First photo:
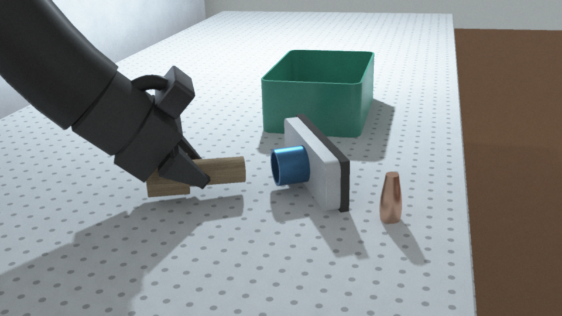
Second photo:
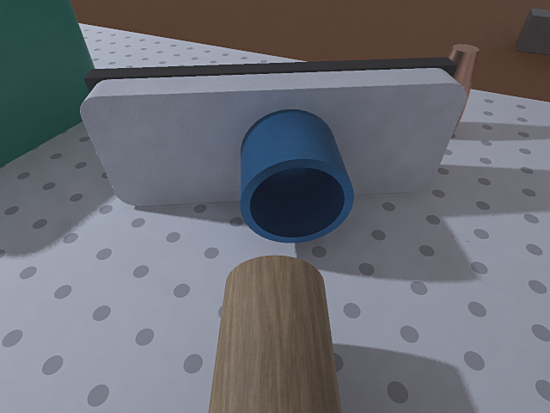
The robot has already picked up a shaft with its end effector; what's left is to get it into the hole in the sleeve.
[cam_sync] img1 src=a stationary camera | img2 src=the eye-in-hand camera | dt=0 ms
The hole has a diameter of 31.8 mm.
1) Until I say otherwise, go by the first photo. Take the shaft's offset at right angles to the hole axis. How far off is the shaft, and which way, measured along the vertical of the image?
3.0 mm toward the top
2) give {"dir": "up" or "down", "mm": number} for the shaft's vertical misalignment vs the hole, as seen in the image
{"dir": "up", "mm": 3.0}
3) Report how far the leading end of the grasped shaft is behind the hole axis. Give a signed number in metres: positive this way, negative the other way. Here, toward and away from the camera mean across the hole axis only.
0.0092
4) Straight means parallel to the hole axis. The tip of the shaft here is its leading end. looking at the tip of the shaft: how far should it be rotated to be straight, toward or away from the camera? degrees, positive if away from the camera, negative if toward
+2.7°
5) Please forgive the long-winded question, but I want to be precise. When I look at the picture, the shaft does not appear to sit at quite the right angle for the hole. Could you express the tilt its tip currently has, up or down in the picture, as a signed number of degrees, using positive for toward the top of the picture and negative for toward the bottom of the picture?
-3.7°
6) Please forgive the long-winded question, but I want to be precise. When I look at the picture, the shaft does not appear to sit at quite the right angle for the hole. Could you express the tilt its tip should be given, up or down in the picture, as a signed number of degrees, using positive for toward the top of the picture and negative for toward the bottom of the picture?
+3.7°
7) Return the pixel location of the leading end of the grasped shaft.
[244, 169]
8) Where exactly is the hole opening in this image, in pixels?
[275, 167]
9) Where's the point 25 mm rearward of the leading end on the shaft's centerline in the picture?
[219, 171]
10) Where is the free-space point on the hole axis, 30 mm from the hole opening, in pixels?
[246, 171]
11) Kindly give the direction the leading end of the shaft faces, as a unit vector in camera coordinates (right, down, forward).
[0.98, -0.07, 0.19]
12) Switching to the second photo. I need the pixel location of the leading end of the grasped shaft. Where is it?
[275, 287]
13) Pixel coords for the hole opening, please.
[297, 205]
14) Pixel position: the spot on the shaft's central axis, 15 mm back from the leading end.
[275, 341]
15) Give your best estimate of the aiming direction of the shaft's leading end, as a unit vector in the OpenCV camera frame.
[0.00, -0.66, 0.75]
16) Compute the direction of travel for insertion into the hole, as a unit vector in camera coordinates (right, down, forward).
[-0.07, -0.68, 0.73]
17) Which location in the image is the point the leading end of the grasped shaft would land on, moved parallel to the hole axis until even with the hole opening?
[268, 209]
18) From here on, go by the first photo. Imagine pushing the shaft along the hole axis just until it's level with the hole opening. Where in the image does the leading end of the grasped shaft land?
[272, 165]
